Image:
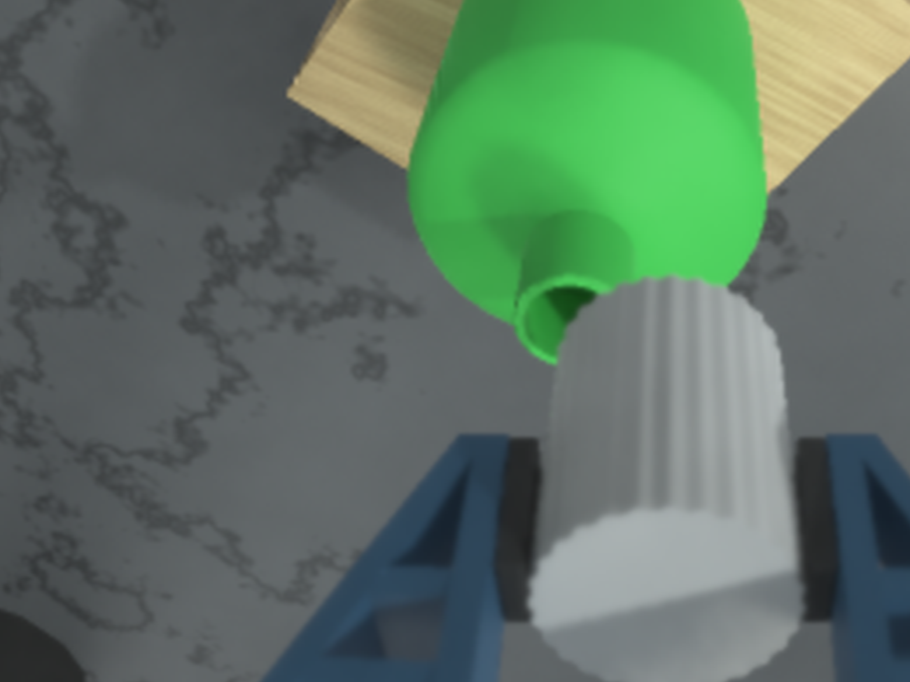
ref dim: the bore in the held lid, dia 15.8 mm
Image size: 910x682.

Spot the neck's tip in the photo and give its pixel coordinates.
[572, 324]
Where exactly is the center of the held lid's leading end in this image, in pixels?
[668, 368]
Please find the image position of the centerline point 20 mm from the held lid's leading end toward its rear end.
[667, 515]
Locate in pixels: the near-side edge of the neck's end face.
[573, 276]
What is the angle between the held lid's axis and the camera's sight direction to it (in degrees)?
37.4 degrees
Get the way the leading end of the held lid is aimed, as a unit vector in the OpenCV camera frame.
[0.00, -0.60, 0.80]
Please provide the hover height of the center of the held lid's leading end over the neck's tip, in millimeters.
23 mm
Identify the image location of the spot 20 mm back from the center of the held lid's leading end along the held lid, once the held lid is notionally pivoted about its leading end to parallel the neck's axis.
[666, 527]
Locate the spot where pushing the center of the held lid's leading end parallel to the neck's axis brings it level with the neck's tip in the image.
[670, 227]
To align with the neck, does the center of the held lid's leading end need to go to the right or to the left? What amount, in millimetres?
Left, 10 mm
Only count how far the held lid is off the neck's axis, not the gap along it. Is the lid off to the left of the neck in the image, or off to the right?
It's off to the right.
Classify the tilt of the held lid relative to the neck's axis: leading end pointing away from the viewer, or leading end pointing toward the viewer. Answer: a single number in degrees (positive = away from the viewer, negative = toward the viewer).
+4.2
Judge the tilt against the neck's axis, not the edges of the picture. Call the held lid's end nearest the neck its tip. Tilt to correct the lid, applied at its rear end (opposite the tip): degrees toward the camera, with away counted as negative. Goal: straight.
-4.2°
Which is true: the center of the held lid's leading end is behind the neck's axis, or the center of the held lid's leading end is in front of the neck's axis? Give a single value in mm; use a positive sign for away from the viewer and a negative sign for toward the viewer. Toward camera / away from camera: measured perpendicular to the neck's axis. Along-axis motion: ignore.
-15
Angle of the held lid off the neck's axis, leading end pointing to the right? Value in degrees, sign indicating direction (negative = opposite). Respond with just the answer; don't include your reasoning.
+0.2
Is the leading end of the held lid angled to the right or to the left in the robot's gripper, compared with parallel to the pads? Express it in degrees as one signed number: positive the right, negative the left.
-0.2
